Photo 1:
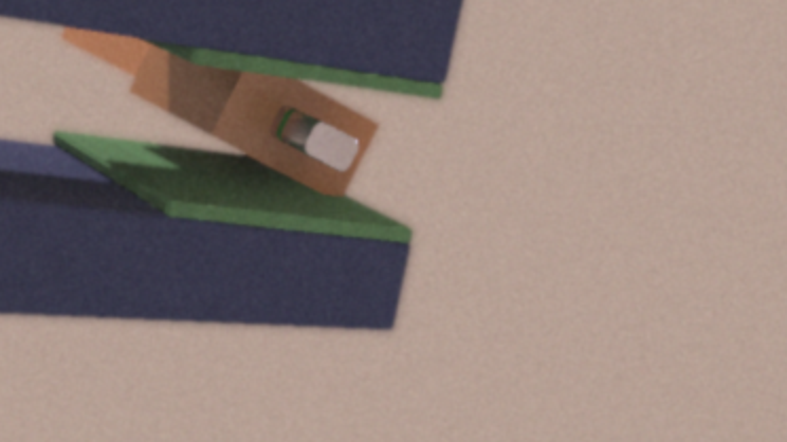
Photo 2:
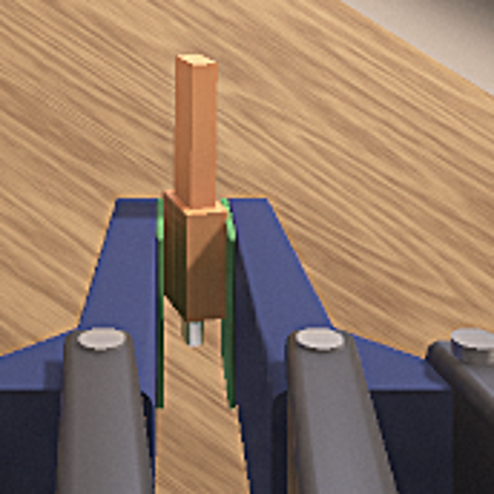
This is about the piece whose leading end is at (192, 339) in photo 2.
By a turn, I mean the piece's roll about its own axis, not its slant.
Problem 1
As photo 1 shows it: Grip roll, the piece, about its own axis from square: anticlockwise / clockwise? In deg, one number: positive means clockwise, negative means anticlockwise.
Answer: 18
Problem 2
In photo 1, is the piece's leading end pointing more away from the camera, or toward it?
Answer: toward
